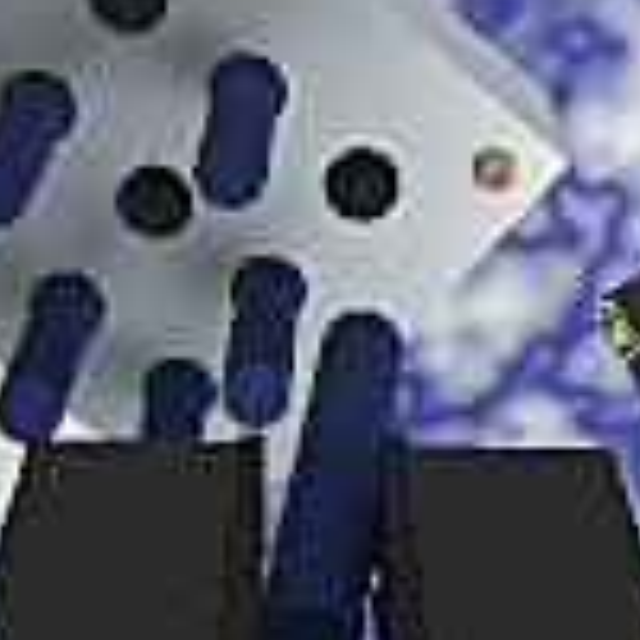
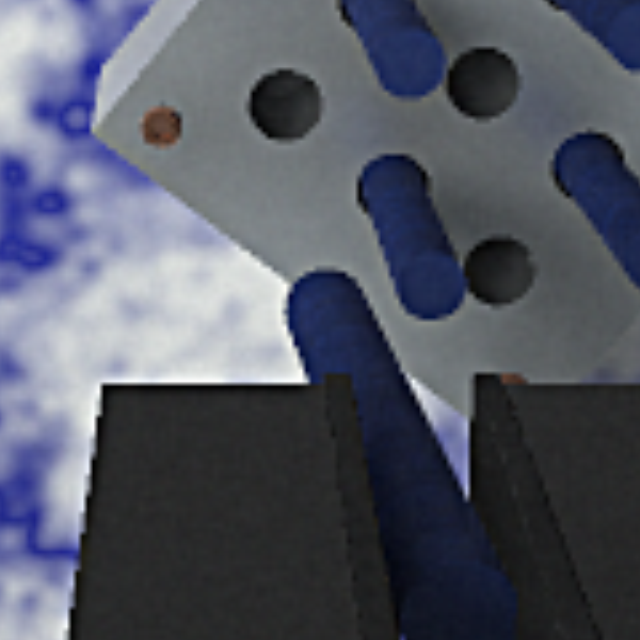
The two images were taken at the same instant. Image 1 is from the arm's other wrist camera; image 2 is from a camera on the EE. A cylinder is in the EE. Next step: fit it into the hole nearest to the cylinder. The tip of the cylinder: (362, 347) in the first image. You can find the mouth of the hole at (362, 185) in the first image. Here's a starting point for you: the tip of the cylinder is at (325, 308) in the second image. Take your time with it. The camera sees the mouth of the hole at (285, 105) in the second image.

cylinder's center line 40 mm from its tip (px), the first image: (315, 602)
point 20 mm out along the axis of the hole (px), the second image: (299, 162)
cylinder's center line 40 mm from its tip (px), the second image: (436, 563)
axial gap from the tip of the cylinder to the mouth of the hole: 50.3 mm
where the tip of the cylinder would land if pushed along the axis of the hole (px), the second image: (284, 126)
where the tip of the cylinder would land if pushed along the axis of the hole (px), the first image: (363, 163)
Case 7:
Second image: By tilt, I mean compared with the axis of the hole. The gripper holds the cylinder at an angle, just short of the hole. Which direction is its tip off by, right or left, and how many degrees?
Left, 4 degrees
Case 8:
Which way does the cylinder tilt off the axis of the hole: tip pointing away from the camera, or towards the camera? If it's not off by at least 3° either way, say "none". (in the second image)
none
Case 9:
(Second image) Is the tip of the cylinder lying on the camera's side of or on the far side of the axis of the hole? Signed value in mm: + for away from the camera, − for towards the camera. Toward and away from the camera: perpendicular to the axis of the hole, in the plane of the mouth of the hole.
2.3
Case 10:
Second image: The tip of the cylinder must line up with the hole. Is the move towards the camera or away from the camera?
towards
